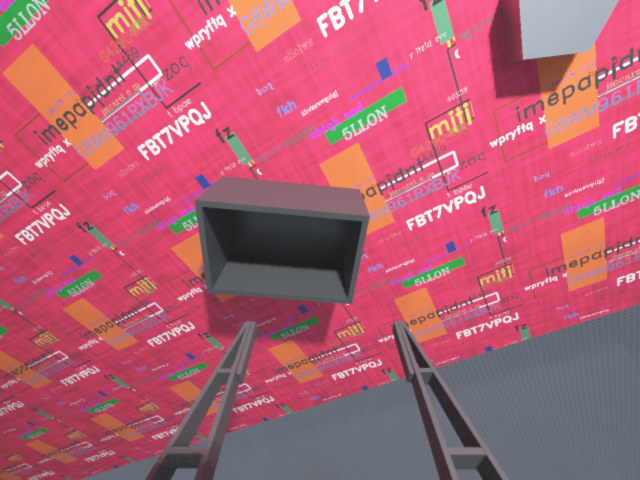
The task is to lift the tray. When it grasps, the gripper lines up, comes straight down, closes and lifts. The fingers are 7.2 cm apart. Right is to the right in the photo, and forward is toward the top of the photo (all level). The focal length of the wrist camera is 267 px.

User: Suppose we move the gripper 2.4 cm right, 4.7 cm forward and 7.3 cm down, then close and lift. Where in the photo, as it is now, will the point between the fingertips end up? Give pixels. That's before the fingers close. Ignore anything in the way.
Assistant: [359, 195]

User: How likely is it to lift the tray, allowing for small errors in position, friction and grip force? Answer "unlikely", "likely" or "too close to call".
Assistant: unlikely

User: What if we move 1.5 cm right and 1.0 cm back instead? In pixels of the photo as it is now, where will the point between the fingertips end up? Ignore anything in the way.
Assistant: [352, 338]

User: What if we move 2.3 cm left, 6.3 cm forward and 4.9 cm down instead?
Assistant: [284, 182]
